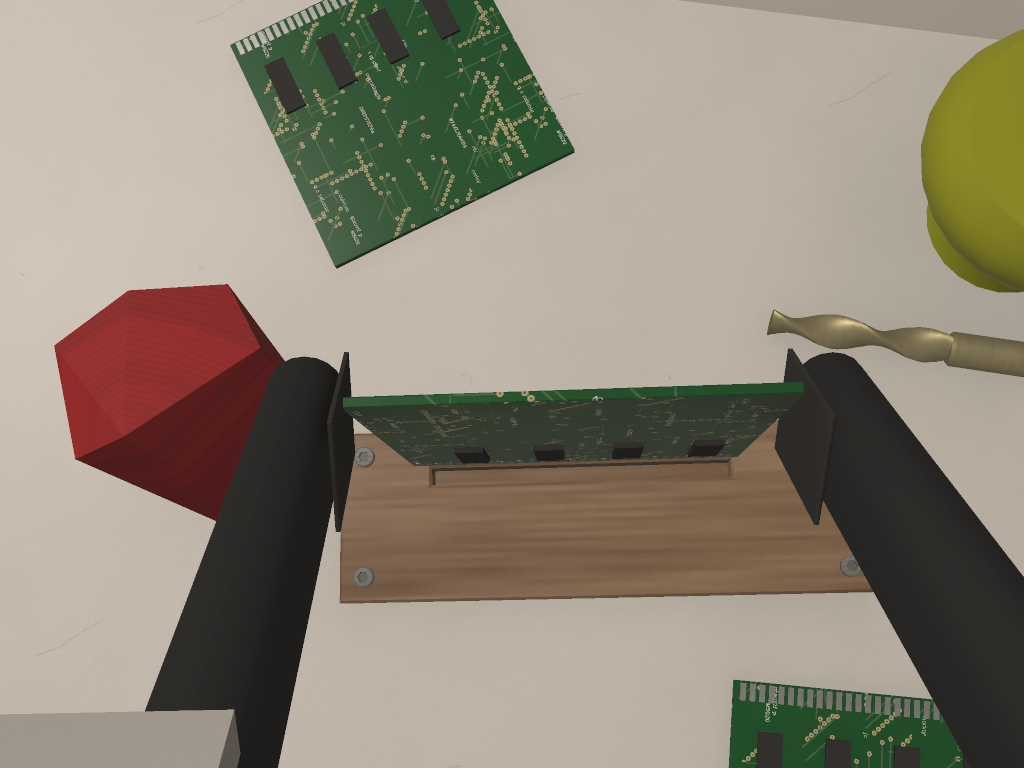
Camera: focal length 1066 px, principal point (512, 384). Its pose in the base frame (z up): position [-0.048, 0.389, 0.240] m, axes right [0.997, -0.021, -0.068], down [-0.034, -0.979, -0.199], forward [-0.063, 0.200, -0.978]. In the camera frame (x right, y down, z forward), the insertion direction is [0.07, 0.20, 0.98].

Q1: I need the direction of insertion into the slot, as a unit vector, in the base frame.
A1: [0.00, 0.00, -1.00]

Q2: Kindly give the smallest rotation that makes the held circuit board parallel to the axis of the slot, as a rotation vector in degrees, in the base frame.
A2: [0, 0, 0]

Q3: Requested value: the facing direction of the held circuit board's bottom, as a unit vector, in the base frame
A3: [0.00, 0.00, -1.00]

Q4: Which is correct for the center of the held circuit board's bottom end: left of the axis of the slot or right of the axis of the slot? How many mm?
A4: Left, 1.0 mm

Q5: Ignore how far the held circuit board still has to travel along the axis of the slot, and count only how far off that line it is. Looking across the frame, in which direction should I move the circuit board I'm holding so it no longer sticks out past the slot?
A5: To the right.
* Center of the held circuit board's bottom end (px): (574, 457)
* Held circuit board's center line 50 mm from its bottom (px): (571, 414)
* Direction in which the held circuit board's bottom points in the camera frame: [0.07, 0.20, 0.98]
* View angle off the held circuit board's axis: 8°

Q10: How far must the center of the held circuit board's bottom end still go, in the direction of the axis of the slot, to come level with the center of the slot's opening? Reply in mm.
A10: Hard to tell from nearly end-on: roughly 14 to 39 mm. A side view would help.
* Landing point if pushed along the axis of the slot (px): (575, 472)
